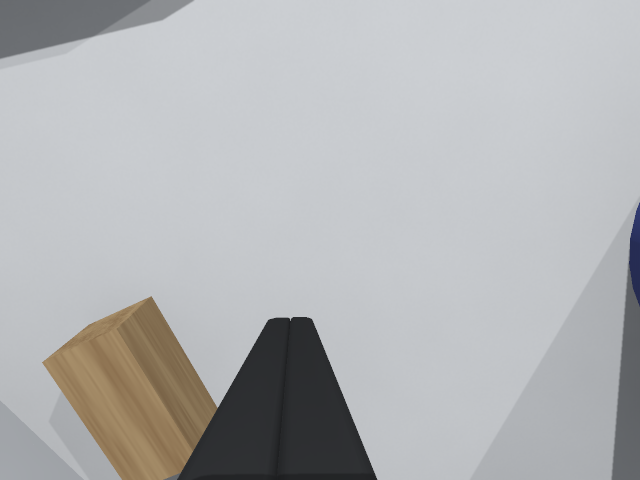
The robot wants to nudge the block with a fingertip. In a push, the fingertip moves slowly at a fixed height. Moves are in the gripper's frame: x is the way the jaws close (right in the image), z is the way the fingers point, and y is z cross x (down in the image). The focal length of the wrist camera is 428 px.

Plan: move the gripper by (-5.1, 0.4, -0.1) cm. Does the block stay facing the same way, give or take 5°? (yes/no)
no

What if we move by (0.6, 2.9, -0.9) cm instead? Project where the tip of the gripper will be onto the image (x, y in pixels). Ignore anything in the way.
(319, 428)
